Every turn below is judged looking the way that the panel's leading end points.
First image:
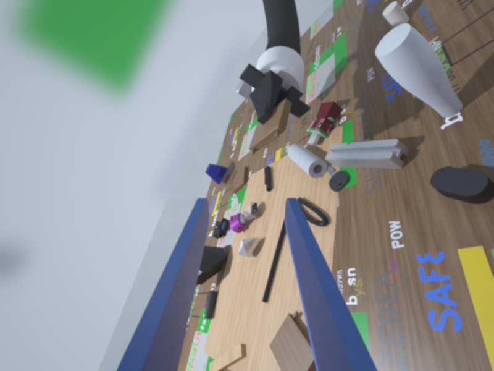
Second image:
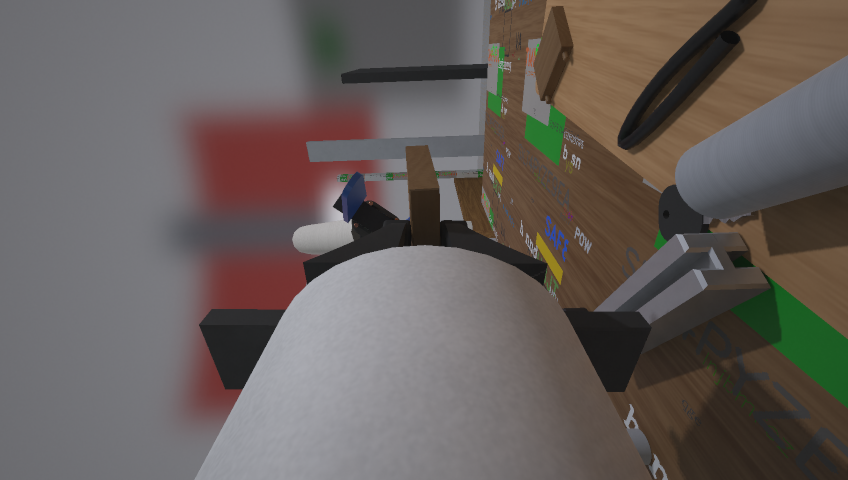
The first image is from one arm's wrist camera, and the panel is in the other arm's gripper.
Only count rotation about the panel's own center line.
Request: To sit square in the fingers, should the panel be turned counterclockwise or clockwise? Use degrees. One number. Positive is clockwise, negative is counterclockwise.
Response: 2

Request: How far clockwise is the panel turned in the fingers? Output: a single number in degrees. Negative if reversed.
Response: -2
